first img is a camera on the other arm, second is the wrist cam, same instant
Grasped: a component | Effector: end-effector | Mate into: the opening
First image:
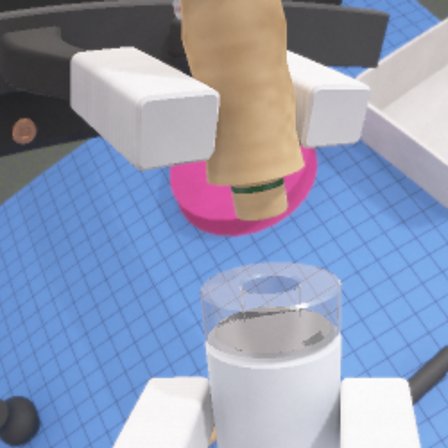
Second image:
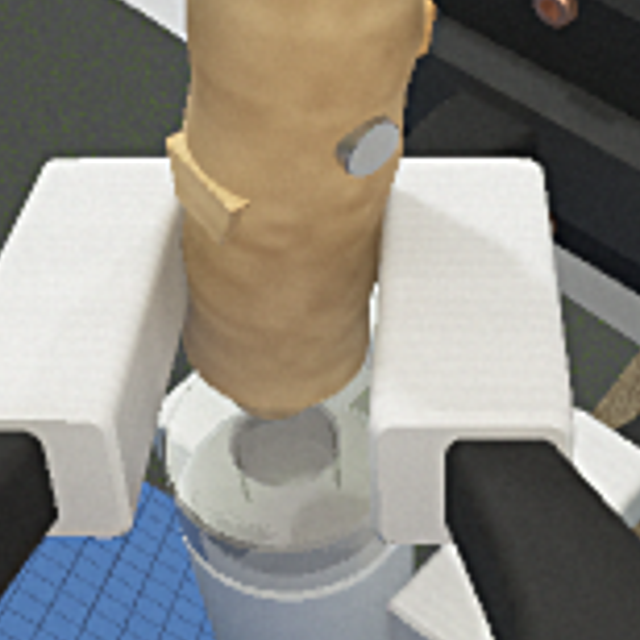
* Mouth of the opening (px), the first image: [270, 282]
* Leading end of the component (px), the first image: [262, 212]
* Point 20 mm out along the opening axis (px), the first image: [265, 136]
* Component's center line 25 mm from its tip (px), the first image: [233, 26]
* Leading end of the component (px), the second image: [272, 380]
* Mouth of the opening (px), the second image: [284, 439]
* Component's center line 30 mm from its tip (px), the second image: [300, 61]
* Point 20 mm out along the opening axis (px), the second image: [259, 272]
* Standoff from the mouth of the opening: 9.7 mm
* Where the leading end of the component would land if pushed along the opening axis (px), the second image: [284, 454]
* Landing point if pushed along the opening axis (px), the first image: [264, 280]
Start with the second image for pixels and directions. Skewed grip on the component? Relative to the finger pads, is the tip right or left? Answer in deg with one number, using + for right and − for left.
-8
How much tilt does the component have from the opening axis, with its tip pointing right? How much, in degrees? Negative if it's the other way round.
-8
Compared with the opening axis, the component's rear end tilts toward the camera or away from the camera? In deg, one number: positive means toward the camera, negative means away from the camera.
2
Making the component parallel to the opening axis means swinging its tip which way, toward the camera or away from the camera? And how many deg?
Toward, 2°
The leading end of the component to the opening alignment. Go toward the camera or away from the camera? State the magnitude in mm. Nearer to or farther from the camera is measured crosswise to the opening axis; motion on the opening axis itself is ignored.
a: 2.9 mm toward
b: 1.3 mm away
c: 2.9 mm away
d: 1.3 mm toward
b
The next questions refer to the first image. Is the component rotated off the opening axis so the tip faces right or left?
Right
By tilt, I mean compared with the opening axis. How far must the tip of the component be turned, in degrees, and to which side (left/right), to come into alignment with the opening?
7 degrees, left
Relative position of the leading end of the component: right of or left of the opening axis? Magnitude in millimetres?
Left, 0.8 mm
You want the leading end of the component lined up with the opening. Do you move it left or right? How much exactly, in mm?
Right, 0.8 mm
